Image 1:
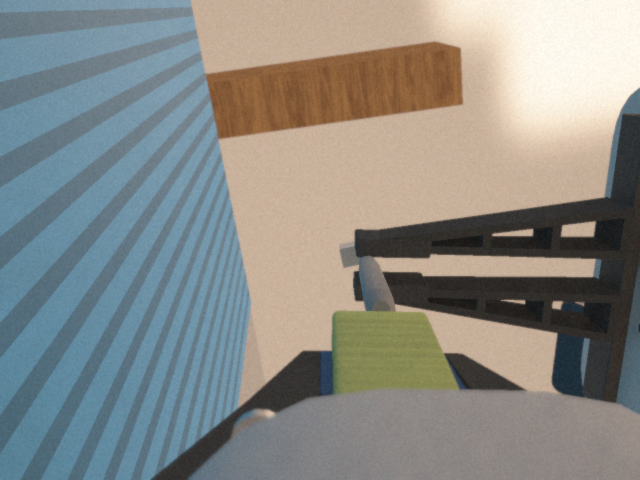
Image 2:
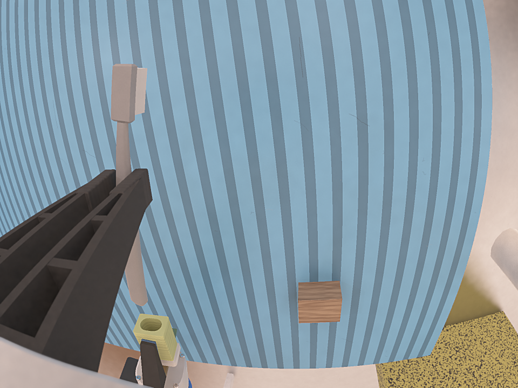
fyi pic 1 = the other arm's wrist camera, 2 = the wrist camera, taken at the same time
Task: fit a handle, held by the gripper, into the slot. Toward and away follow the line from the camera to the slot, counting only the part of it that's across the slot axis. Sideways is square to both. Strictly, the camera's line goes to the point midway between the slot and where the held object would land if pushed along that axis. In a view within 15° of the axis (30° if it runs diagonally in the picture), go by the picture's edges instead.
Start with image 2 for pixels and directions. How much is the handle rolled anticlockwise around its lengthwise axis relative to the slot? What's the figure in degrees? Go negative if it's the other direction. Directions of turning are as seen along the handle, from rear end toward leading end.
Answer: -14
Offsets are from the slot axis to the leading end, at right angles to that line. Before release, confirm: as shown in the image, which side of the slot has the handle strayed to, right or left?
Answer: Left
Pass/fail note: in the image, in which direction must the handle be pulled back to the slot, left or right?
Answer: Right
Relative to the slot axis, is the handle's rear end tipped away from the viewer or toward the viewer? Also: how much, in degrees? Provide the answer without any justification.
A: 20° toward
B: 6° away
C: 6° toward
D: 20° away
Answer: C
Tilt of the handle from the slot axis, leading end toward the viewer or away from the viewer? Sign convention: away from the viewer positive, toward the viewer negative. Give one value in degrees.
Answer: +6
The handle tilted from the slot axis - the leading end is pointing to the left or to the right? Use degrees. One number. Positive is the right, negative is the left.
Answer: -6
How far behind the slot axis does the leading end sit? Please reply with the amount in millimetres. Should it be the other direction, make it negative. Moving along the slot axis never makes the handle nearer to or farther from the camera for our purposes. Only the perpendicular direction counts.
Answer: -3
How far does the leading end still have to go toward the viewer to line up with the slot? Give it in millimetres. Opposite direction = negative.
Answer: -3
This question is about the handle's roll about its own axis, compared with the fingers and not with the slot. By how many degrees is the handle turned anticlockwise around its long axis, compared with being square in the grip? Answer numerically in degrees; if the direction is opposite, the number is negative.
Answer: -14
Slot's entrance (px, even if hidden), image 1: x=377, y=365
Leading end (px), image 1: x=382, y=315
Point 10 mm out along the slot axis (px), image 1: x=373, y=345
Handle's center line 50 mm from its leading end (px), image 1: x=372, y=280
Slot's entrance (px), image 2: x=150, y=324
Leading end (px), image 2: x=139, y=302
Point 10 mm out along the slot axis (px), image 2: x=147, y=316
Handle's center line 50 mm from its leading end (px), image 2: x=130, y=245
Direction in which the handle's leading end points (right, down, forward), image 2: [-0.15, 0.89, 0.44]
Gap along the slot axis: 28 mm
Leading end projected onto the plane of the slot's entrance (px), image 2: x=149, y=328
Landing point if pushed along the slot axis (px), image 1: x=394, y=367
